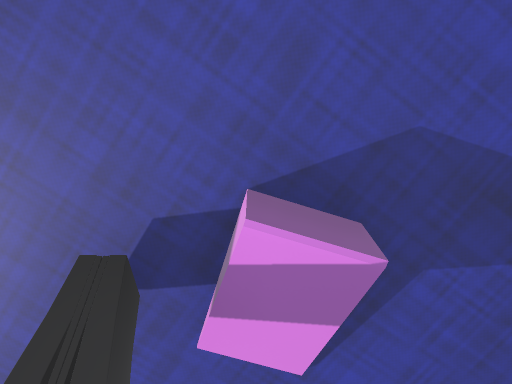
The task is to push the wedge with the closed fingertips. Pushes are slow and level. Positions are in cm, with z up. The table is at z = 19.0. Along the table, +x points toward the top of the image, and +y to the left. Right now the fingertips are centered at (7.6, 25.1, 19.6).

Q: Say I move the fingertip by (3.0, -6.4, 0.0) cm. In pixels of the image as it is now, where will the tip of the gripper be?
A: (326, 181)

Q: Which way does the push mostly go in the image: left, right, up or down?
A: right

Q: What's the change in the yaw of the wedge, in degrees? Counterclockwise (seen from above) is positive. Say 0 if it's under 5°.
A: -35

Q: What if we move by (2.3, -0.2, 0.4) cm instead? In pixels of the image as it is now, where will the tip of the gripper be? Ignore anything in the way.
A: (105, 208)
